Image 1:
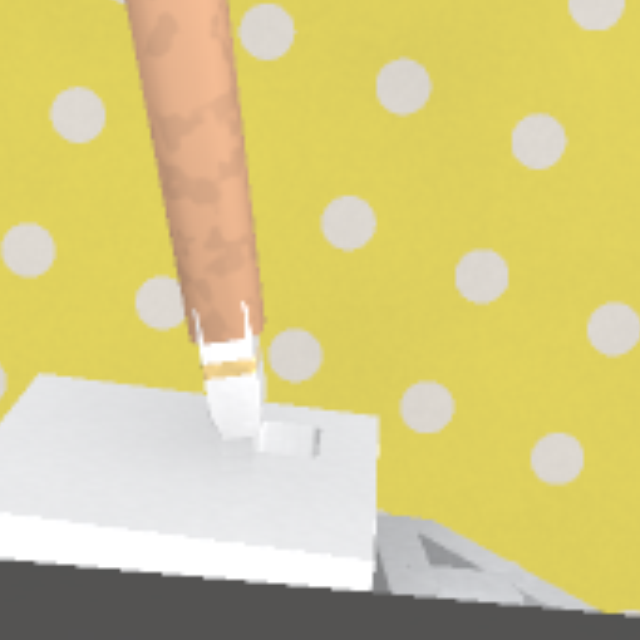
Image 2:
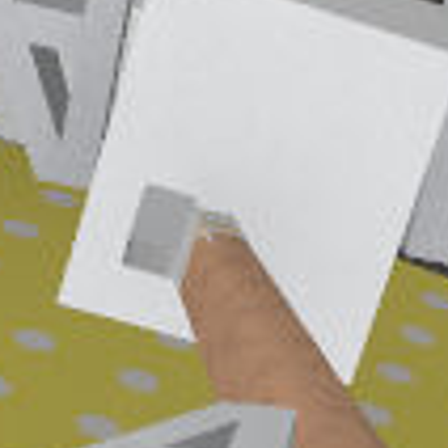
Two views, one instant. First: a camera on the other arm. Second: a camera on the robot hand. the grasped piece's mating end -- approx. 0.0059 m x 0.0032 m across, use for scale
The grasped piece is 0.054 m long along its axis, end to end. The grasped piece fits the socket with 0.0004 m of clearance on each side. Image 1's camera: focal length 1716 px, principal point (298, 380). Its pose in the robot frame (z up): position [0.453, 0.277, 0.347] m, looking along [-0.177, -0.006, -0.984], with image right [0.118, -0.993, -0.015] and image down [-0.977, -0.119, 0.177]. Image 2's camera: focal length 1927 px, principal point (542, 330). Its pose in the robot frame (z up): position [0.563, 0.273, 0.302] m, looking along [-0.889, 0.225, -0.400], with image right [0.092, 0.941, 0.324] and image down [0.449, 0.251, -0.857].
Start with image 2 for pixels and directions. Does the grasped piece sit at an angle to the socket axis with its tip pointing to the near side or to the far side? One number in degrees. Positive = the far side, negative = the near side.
-2
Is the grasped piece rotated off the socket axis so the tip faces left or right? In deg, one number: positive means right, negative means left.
-14
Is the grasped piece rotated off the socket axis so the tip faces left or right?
left
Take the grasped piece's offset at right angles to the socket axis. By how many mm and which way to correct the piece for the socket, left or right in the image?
2.9 mm left
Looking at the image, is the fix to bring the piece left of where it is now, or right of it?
The fix is to bring it left.
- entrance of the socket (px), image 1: (287, 438)
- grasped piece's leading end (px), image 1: (243, 428)
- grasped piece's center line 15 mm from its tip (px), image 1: (206, 191)
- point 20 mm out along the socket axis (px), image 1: (325, 120)
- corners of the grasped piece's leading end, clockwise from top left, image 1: (227, 421), (262, 417), (259, 435), (222, 440)
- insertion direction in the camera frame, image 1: [-0.12, 0.96, 0.26]
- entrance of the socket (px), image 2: (159, 231)
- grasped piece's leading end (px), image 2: (198, 238)
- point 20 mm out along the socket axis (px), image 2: (140, 333)
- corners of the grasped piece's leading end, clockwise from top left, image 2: (191, 210), (220, 215), (205, 266), (176, 261)
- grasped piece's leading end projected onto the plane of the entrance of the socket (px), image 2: (198, 236)
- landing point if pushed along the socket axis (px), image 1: (242, 435)
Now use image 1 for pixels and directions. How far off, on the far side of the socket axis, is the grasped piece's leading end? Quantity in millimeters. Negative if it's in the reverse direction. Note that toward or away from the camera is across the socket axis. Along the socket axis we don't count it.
-0.4
